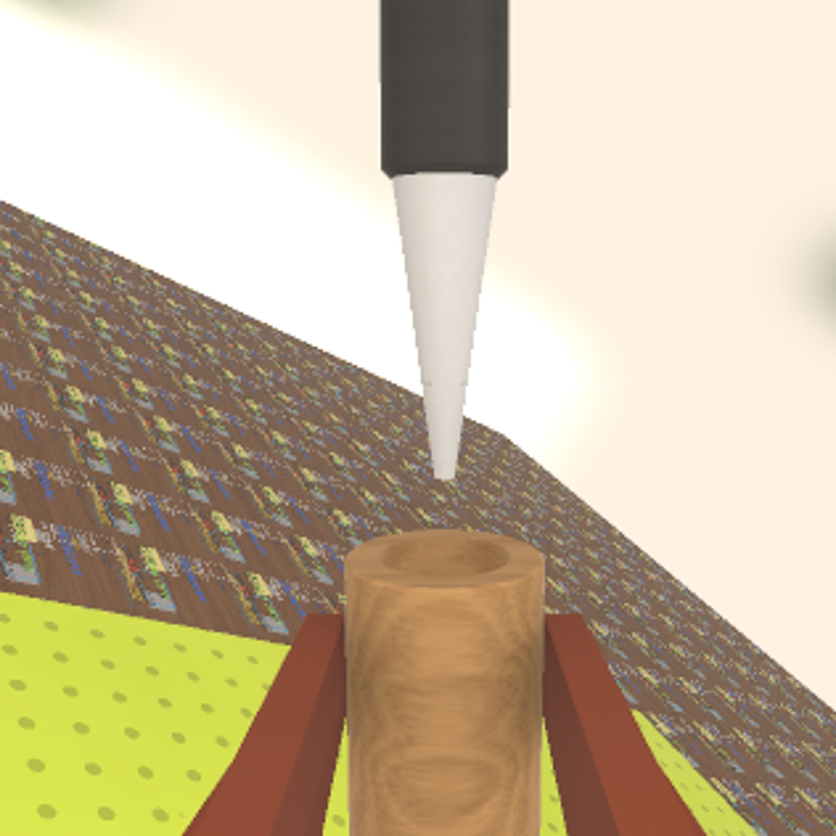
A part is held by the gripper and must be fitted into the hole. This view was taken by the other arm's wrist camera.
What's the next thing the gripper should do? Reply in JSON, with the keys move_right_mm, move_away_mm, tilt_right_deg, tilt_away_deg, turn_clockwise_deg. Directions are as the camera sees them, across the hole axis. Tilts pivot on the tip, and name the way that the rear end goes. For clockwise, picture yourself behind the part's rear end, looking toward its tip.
{"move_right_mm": 0.0, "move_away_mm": 0.0, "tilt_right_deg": 0, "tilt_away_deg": 0, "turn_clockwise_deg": 0}
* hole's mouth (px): (444, 555)
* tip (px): (444, 477)
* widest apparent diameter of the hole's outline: 132 px
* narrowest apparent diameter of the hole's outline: 40 px
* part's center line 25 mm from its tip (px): (444, 259)
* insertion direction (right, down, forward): [0.00, 0.99, 0.15]
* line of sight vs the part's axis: 77°
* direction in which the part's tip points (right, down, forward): [0.00, 0.99, 0.15]
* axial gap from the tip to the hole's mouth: 9 mm
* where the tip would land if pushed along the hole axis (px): (444, 555)
